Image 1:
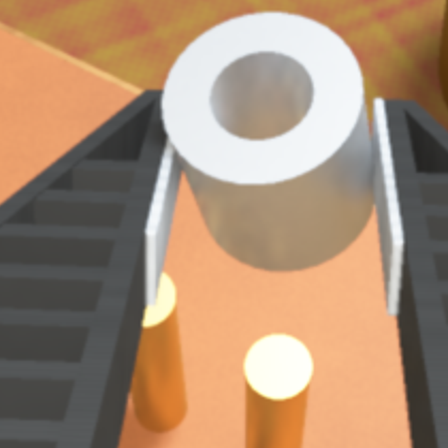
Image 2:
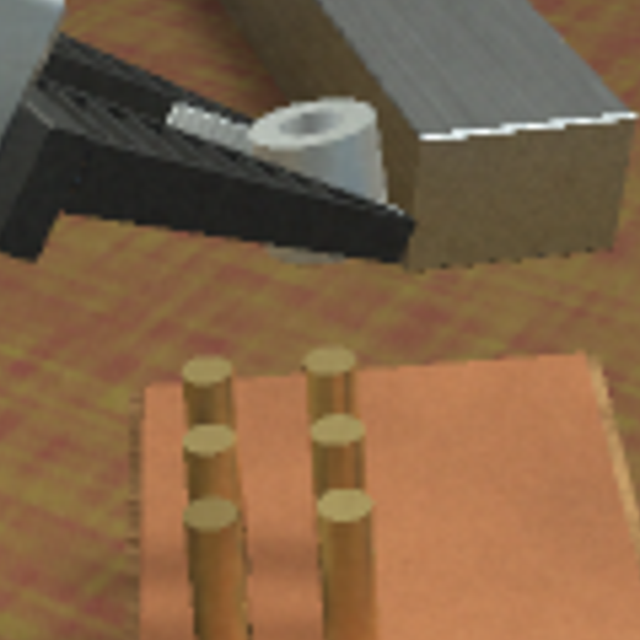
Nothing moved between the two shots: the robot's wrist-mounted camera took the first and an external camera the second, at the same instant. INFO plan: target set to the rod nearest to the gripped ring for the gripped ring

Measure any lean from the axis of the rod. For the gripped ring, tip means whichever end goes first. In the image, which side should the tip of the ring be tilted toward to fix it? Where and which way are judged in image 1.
Left
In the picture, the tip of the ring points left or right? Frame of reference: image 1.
right
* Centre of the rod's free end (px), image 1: [278, 366]
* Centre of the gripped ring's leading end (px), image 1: [288, 192]
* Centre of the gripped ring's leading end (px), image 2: [328, 240]
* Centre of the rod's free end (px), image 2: [344, 504]
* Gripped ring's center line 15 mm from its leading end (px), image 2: [313, 141]
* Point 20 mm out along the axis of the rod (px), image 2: [338, 394]
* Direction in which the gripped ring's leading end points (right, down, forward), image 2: [0.23, 0.88, 0.43]
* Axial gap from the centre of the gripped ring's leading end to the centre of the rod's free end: 46.0 mm
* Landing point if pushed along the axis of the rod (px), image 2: [344, 504]
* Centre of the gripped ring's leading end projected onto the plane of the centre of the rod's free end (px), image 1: [278, 366]
